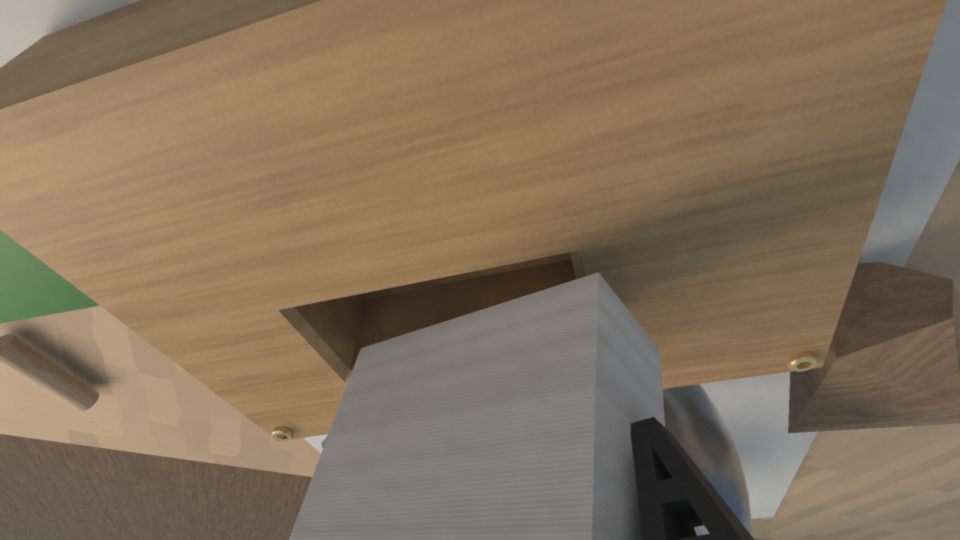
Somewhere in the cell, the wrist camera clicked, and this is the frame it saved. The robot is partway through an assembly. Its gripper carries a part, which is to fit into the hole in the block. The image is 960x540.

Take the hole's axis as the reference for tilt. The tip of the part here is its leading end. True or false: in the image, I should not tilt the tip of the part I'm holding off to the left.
False
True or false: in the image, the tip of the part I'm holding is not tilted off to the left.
True
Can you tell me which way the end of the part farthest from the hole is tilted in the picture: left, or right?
Left
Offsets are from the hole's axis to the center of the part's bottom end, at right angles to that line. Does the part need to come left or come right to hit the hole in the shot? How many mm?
Left, 11.3 mm
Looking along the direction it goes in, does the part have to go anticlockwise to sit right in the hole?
No
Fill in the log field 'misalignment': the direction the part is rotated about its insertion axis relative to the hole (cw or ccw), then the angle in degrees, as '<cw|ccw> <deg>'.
ccw 20
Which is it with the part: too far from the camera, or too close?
Too close to the camera, 4.0 mm.
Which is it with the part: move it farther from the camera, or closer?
Move it farther from the camera, 4.0 mm.
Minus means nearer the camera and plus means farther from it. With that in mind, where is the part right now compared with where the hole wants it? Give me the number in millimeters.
-4.0 mm
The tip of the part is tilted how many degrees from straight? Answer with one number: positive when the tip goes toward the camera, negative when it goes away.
+2°
